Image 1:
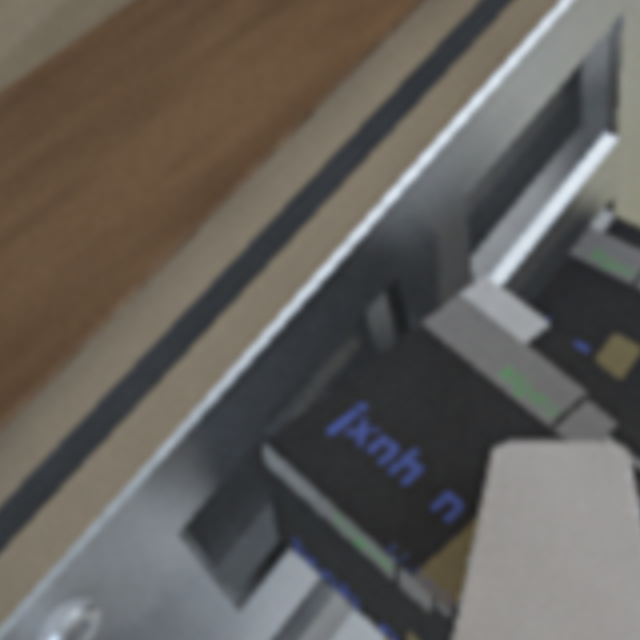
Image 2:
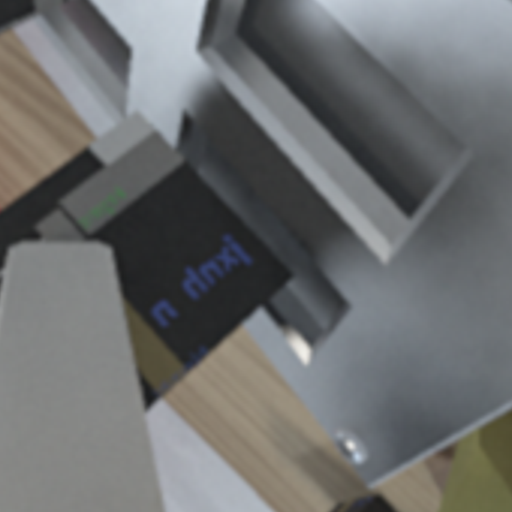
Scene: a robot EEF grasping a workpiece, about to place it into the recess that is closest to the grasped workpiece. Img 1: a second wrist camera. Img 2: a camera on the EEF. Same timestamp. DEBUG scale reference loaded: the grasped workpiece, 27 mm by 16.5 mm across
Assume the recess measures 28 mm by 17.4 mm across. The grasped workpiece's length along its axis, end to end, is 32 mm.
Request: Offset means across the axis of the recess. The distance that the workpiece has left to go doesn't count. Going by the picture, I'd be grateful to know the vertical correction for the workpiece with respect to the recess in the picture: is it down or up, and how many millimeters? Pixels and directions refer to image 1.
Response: Down, 7 mm
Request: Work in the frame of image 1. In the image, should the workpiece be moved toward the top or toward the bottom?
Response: Bottom
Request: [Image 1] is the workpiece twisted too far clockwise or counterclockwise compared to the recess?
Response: clockwise
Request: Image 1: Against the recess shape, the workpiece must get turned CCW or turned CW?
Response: CCW
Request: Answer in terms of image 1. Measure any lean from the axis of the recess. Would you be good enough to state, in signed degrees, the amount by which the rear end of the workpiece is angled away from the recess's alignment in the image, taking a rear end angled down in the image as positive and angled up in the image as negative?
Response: +9.7°
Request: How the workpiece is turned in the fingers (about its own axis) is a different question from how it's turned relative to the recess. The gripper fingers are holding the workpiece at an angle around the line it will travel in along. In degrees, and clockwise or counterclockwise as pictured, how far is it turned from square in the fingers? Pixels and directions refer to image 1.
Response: 9.8 degrees, clockwise
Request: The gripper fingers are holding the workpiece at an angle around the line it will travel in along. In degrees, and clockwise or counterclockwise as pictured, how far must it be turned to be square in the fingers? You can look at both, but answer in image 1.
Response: 9.8 degrees, counterclockwise
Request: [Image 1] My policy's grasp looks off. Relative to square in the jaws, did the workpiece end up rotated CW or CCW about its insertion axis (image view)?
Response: CW
